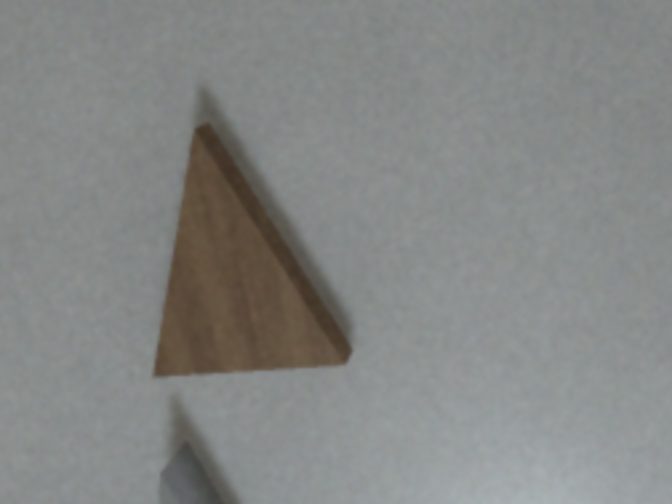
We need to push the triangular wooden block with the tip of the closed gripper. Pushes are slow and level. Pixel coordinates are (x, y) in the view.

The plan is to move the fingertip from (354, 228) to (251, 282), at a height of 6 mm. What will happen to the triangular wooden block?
It slides along with almost no turn.

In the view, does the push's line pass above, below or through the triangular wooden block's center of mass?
Through it

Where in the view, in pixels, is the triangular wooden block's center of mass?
(238, 289)

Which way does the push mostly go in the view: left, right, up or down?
left
